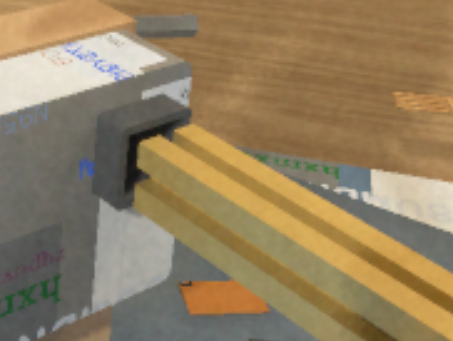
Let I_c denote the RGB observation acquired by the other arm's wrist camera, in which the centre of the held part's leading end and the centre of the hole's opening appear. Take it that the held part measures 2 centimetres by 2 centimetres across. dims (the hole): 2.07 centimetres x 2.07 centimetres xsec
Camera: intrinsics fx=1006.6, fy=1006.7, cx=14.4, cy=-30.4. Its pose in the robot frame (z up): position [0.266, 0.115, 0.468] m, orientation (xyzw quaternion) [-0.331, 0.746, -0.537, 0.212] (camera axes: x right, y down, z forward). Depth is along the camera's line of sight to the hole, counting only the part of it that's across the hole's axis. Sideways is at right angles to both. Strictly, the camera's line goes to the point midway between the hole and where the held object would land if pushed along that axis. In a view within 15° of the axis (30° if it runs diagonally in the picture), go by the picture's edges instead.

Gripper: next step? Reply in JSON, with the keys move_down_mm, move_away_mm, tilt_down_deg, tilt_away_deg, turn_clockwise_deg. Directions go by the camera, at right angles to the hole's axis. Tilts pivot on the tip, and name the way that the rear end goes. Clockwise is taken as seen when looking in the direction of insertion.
{"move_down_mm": 0.0, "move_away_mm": 0.0, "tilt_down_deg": 0, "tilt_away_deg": 0, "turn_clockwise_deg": 0}

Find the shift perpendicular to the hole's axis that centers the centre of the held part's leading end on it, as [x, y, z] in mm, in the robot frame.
[0.0, 0.0, 0.0]

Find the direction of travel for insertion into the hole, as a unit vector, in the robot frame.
[0.99, -0.15, 0.00]

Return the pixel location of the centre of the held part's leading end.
[163, 165]

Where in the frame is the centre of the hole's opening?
[154, 159]

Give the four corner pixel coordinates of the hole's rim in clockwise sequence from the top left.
[128, 135], [184, 116], [178, 181], [123, 202]

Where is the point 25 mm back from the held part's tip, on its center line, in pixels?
[230, 208]

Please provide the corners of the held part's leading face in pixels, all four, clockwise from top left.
[139, 142], [193, 123], [186, 186], [133, 207]

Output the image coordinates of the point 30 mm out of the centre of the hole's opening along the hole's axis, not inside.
[234, 210]

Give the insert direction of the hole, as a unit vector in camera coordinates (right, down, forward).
[-0.57, -0.29, 0.77]

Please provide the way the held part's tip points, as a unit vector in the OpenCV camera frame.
[-0.57, -0.29, 0.77]

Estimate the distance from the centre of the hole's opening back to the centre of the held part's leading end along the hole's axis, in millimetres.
3.8

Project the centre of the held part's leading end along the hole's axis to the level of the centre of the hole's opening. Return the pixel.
[154, 159]

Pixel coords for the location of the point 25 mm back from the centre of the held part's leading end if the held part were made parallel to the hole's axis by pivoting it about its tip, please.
[230, 208]
